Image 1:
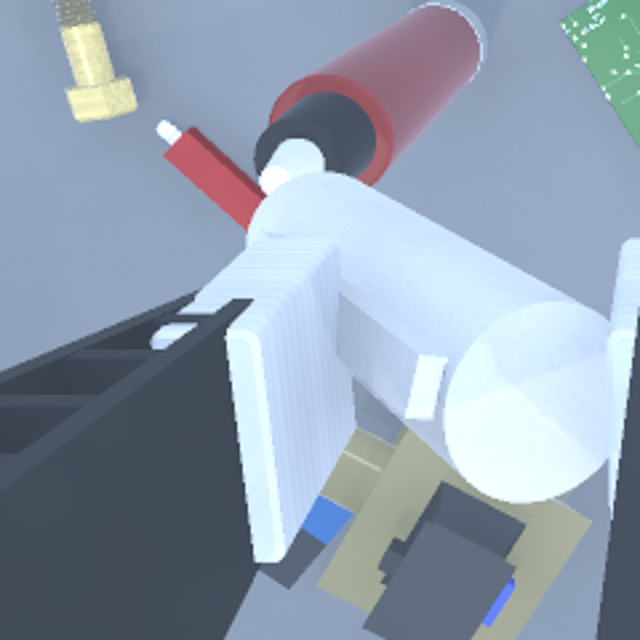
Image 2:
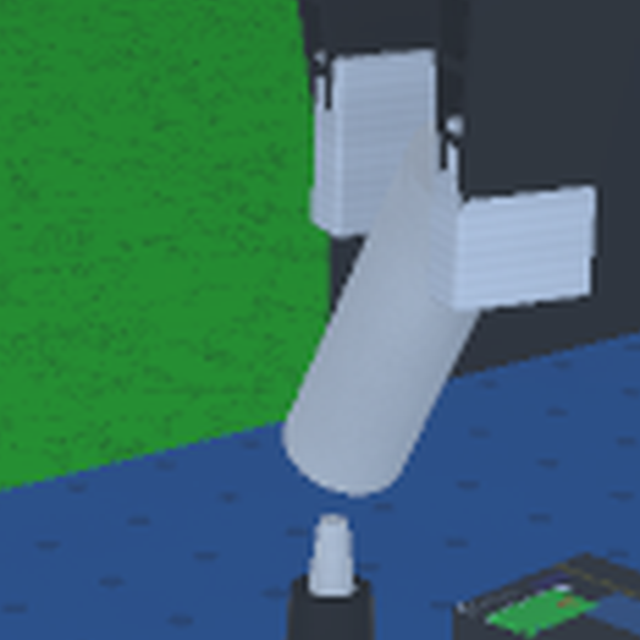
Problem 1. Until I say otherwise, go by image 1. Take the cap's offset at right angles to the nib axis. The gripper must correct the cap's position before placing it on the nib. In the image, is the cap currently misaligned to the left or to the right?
To the right
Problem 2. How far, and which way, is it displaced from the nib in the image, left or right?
9.4 mm right
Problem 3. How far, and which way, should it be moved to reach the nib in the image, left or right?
9.4 mm left
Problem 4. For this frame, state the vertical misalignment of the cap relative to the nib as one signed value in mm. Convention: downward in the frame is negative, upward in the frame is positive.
-3.6 mm
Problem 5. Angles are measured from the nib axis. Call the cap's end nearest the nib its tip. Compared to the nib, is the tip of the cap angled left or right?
Left.
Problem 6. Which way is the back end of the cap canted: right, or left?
It's canted right.
